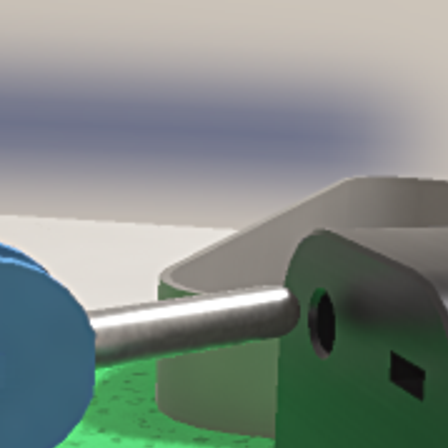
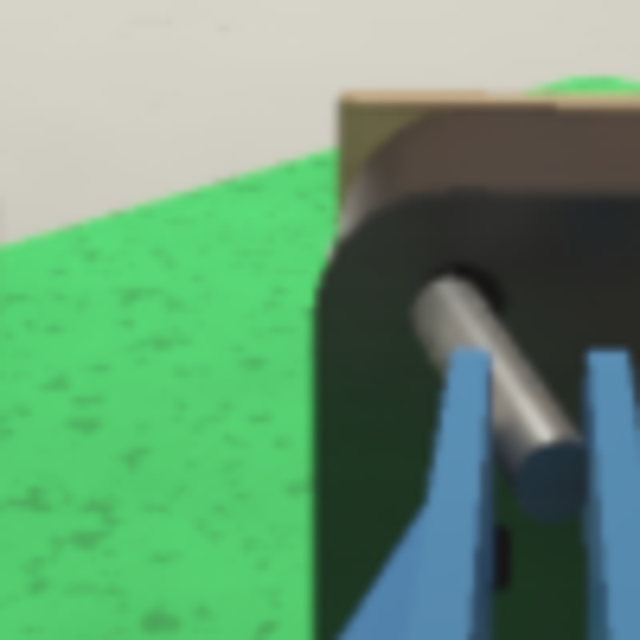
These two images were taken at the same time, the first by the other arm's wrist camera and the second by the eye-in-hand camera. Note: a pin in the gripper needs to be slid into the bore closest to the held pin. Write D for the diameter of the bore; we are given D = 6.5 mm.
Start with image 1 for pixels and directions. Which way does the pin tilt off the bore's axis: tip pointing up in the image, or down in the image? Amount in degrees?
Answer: Up, 5°
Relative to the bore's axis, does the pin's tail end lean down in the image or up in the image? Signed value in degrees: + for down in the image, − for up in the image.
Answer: 5
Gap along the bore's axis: 3 mm
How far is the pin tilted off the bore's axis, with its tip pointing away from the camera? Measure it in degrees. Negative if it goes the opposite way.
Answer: 17
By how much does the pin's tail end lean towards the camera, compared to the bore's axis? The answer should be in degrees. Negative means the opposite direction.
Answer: 17
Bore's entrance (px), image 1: [321, 323]
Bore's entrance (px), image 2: [463, 309]
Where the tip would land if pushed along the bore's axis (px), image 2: [442, 292]
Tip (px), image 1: [294, 308]
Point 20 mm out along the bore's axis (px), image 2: [448, 410]
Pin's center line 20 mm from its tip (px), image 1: [134, 333]
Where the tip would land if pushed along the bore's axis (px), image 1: [316, 307]
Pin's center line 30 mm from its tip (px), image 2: [548, 467]
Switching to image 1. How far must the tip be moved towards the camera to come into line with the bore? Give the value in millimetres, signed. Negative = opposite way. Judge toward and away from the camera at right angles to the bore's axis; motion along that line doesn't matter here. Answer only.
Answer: 1
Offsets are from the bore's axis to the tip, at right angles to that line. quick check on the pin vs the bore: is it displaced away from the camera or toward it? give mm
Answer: away from the camera, 1 mm
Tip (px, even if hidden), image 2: [440, 303]
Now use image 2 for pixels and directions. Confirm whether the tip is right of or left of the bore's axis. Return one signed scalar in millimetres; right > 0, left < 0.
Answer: -2
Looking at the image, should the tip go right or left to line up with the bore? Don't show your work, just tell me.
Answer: Right
